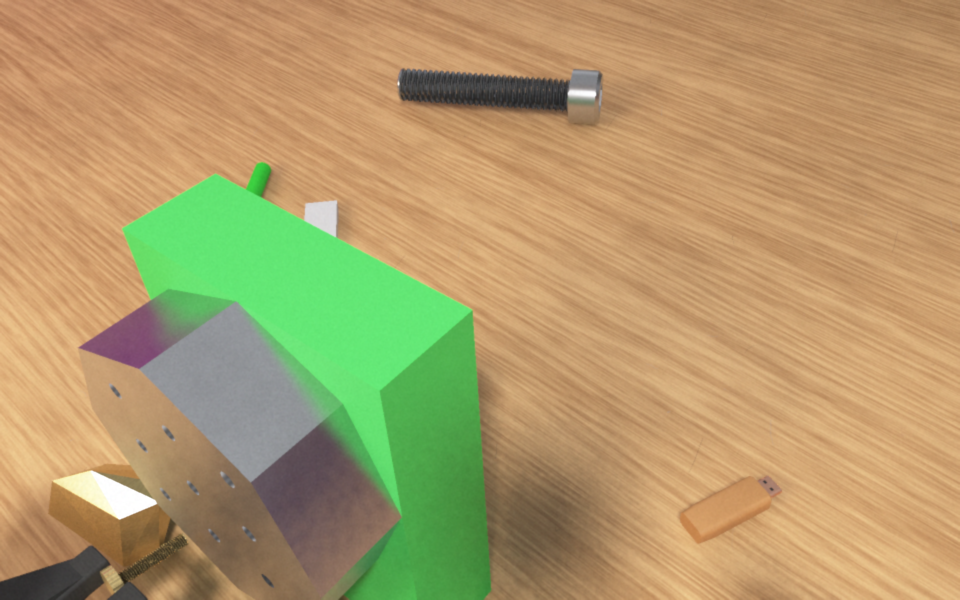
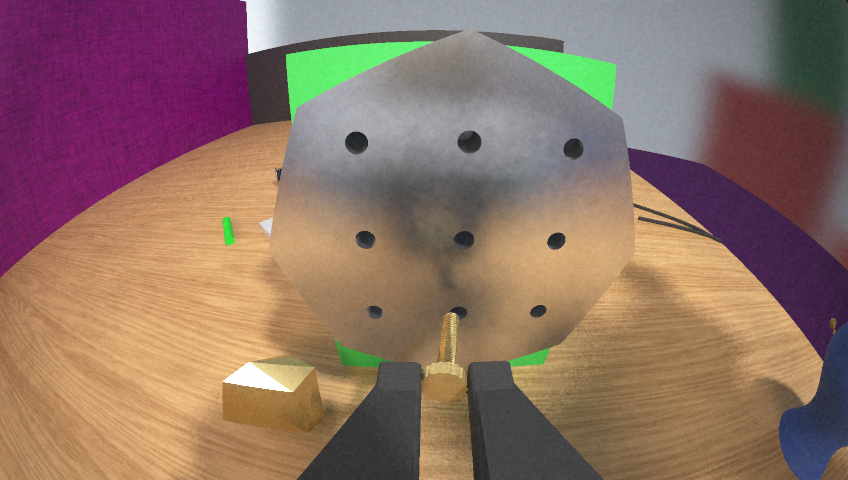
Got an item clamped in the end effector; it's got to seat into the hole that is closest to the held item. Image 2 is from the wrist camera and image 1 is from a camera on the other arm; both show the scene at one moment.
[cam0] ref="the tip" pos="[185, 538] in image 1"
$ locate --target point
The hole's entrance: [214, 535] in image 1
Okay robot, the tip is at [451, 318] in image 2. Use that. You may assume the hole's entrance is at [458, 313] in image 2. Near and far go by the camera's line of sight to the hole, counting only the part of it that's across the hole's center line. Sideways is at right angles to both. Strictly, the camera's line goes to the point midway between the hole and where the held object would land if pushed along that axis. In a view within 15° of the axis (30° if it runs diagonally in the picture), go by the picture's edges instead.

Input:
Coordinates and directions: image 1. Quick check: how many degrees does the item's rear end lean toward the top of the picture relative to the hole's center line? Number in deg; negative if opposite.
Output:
8.3
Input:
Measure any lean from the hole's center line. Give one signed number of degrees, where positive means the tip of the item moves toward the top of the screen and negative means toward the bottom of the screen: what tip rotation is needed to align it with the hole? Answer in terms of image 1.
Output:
8.3
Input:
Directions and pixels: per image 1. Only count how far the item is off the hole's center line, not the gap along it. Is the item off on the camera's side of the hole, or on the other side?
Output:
the camera's side
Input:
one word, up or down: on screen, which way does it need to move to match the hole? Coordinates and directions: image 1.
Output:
down
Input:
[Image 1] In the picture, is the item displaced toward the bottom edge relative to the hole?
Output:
No
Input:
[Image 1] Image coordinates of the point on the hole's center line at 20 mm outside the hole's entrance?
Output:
[155, 586]
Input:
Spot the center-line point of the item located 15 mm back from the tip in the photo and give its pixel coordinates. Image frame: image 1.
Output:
[134, 570]
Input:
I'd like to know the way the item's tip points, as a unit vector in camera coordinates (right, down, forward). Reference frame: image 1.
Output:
[0.72, -0.43, 0.55]
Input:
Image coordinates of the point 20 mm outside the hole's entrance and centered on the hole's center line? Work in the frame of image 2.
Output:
[463, 371]
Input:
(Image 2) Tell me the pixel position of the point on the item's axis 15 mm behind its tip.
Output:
[446, 361]
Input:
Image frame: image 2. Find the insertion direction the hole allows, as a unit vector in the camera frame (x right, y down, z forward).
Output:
[0.01, -0.52, 0.85]
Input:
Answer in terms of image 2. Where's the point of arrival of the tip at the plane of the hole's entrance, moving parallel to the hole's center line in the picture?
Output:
[450, 300]
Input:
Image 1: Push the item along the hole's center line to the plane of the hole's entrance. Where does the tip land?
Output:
[204, 521]
